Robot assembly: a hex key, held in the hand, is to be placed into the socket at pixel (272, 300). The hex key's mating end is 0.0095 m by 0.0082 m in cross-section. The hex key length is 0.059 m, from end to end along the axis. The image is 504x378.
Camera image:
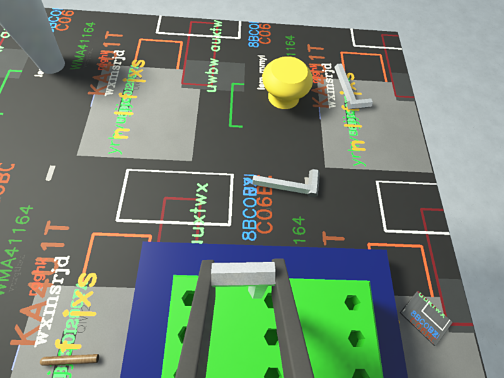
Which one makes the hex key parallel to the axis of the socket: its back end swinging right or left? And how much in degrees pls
Right, 2°
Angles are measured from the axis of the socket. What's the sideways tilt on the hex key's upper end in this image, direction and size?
Left, 2°
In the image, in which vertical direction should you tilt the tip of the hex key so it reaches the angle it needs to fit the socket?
Down
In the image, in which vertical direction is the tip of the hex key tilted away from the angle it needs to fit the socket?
Up
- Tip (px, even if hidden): [257, 290]
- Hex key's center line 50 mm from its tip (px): [261, 275]
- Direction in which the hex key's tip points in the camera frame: [-0.02, 0.39, 0.92]
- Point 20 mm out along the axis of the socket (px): [276, 294]
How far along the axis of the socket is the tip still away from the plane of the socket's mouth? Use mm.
Can't tell exactly from nearly end-on: about 15 to 37 mm. A look from the side would help.
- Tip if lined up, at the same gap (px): [277, 293]
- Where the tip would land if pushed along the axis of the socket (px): [253, 298]
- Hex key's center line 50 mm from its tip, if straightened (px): [266, 268]
